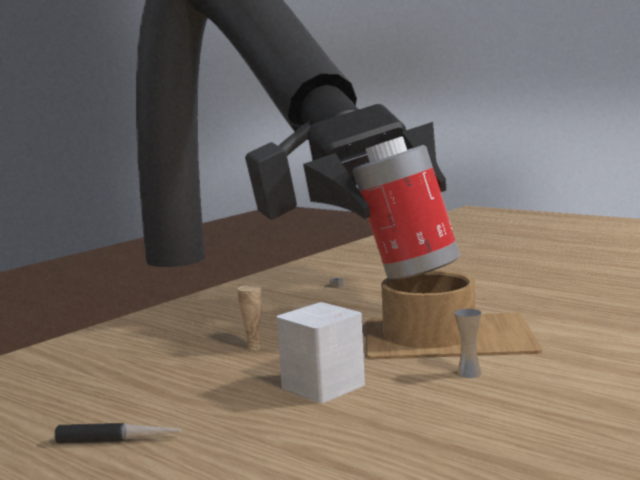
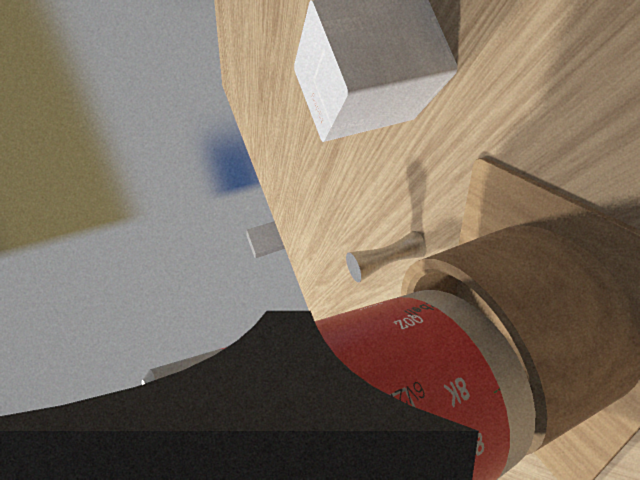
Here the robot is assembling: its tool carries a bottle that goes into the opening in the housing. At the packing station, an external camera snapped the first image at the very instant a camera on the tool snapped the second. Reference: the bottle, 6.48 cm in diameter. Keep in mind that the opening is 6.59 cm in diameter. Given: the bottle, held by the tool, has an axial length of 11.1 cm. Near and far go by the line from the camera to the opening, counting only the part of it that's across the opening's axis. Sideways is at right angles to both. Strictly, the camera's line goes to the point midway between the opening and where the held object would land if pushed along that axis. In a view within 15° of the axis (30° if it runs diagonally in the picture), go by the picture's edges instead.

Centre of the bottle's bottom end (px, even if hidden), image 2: (449, 374)
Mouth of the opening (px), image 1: (427, 282)
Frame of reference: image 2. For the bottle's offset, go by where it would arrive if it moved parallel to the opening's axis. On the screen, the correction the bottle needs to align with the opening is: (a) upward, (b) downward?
(a) upward
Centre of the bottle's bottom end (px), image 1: (424, 267)
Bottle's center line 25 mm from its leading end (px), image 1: (415, 240)
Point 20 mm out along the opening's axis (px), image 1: (427, 259)
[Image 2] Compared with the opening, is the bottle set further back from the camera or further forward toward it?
Further forward
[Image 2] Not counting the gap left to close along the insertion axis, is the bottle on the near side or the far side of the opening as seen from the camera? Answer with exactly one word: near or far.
near
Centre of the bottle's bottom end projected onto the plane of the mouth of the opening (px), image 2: (471, 363)
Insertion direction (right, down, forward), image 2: [0.91, -0.30, 0.28]
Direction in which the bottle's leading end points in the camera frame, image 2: [0.85, -0.14, 0.51]
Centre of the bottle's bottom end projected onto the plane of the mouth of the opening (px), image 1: (424, 279)
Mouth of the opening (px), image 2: (457, 351)
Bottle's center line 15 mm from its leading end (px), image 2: (420, 388)
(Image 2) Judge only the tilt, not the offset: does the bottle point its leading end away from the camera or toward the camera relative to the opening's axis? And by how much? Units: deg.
17° away
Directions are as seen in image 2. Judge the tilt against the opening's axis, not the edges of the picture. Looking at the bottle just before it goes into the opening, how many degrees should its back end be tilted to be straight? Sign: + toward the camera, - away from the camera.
-17°
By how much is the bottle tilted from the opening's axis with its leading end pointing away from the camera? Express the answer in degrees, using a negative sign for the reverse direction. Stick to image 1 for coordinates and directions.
-6
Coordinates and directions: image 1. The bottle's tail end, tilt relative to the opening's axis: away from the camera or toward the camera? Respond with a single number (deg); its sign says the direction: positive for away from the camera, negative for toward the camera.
6
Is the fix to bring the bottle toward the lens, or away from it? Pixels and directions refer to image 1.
Toward the lens, 8 mm.
